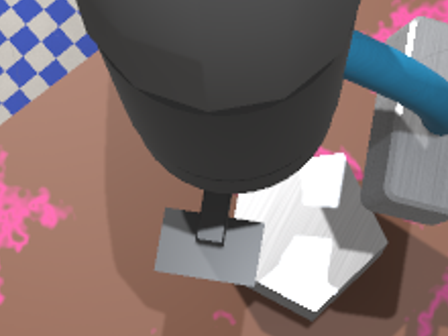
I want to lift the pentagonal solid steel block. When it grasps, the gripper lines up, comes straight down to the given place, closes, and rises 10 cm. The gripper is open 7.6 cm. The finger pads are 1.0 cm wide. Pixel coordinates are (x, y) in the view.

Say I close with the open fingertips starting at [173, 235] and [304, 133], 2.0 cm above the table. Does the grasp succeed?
No.
